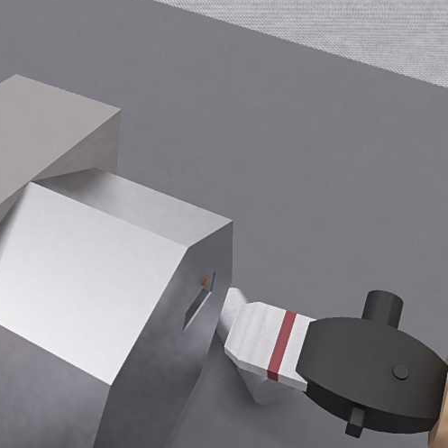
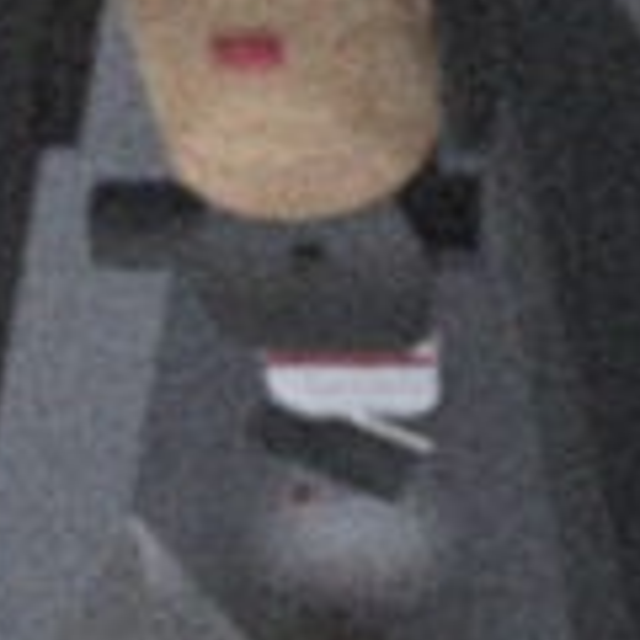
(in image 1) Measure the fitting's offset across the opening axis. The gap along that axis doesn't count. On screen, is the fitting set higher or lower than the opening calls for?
lower
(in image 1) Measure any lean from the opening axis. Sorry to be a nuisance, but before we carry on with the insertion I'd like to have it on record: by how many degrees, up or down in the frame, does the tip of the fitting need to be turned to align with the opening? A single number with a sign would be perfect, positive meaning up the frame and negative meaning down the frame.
+6°
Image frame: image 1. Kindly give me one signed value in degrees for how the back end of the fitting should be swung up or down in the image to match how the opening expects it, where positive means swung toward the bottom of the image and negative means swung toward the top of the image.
+6°
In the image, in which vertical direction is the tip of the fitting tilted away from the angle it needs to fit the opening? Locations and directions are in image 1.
Down
